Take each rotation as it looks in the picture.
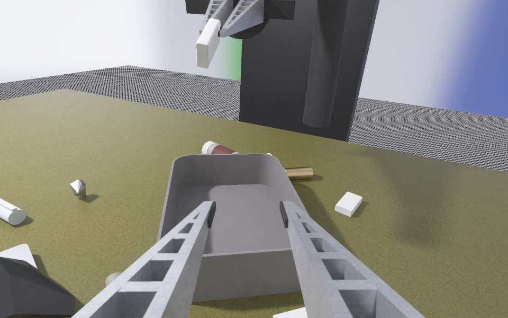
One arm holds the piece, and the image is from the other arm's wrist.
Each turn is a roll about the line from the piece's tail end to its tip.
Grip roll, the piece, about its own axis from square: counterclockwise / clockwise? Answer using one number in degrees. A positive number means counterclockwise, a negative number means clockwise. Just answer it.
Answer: -7.9
